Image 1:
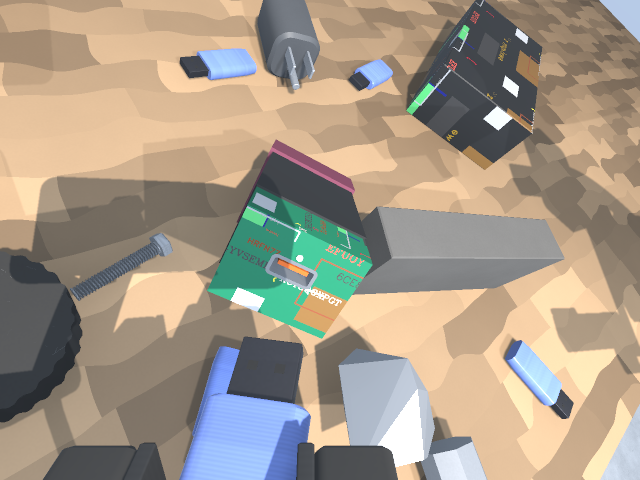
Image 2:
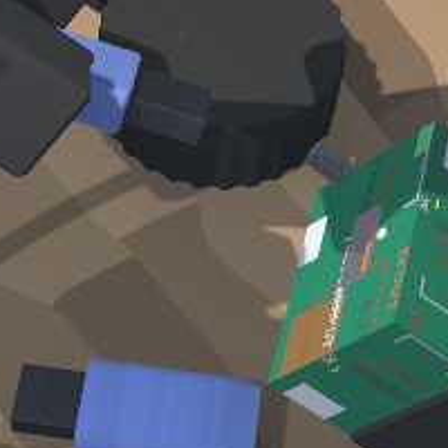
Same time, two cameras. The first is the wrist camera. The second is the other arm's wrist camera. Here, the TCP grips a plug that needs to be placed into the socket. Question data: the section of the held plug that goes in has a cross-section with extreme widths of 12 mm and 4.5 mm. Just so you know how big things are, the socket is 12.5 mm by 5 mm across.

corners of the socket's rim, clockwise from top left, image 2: [358, 220], [378, 209], [364, 272], [343, 283]

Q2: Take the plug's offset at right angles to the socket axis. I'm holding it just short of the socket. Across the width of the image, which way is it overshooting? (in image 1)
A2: To the left.

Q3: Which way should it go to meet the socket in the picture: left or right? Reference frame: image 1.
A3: Right
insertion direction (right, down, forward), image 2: [0.77, 0.54, 0.34]

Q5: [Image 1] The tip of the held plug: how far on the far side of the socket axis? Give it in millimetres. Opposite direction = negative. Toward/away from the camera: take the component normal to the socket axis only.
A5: -2.3
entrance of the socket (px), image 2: [361, 246]
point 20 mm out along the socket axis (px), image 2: [264, 181]
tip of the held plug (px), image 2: [205, 117]

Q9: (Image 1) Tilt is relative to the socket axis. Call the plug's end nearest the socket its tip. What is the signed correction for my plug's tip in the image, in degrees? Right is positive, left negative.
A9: -5.6°
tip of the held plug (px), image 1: [274, 344]

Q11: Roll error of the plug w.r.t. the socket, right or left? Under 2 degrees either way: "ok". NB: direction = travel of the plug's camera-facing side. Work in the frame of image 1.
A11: left
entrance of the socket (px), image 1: [291, 272]
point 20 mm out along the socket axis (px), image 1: [287, 314]
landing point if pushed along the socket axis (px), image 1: [285, 264]
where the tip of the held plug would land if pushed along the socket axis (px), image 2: [370, 229]
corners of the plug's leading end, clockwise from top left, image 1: [243, 335], [302, 343], [303, 353], [247, 346]
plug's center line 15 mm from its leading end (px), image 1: [255, 423]

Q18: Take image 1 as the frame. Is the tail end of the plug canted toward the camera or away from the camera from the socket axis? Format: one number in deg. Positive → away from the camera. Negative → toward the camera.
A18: 22.4

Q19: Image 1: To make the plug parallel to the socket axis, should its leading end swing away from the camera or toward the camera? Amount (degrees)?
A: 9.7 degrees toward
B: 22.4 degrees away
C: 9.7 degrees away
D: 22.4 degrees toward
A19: B
